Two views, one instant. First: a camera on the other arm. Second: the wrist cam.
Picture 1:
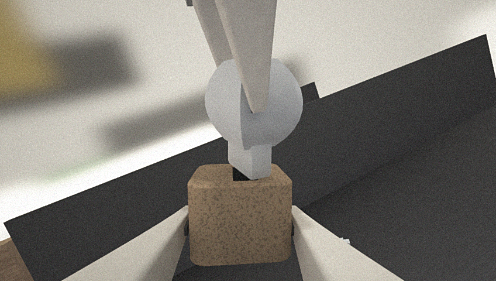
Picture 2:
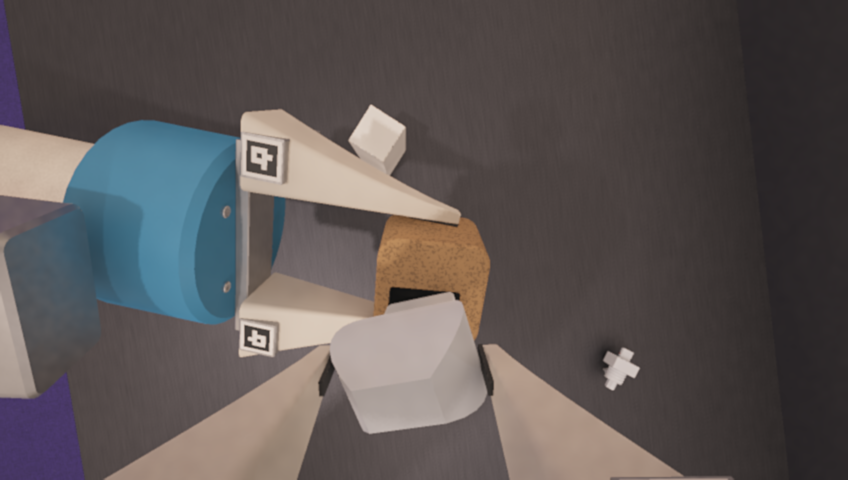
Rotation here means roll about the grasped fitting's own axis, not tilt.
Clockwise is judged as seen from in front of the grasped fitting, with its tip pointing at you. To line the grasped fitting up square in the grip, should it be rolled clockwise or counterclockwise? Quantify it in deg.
17.2 degrees counterclockwise

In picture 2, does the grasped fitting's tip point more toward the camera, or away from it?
away
